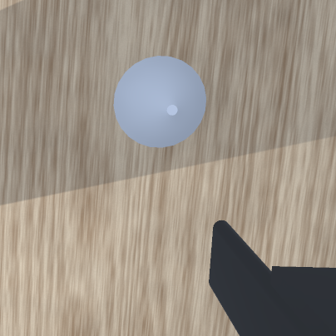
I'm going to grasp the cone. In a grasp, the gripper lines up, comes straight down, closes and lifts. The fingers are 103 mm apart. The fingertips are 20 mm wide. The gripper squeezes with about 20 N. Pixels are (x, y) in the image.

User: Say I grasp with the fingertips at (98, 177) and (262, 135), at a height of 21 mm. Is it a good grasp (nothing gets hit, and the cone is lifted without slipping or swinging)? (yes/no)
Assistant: no
